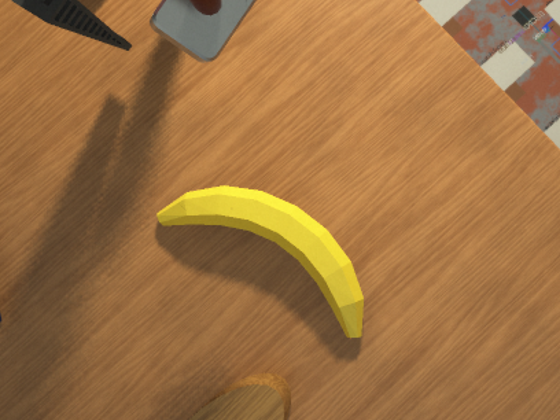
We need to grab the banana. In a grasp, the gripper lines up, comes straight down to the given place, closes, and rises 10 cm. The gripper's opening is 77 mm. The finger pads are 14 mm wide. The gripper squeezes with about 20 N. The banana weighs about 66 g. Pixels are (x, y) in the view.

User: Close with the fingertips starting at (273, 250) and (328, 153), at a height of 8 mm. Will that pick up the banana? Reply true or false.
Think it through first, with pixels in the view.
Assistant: Way in: clear.
The fingers overlap it by 17 mm from their tips.
Width at the pads: 28 mm
Once gripped, the pads press on it head-on.
Weight: about 66 g
Center of mass: (278, 237), 10 mm horizontally from the middle of where it's gripped
The pads can hold that.
Answer: true
